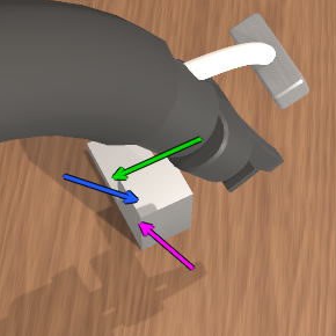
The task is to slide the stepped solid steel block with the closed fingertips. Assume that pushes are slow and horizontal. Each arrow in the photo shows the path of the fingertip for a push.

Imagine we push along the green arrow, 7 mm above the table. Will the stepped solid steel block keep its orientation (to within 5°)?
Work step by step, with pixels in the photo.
The push goes from [199, 139] to [115, 177].
In the photo, it goes mostly left.
The center of mass is at [148, 193]. Projected to the push's height, it's at [148, 203].
The push's line passes above the center of mass.
Pushing left, above the center of mass, turns it counterclockwise.
Answer: No.
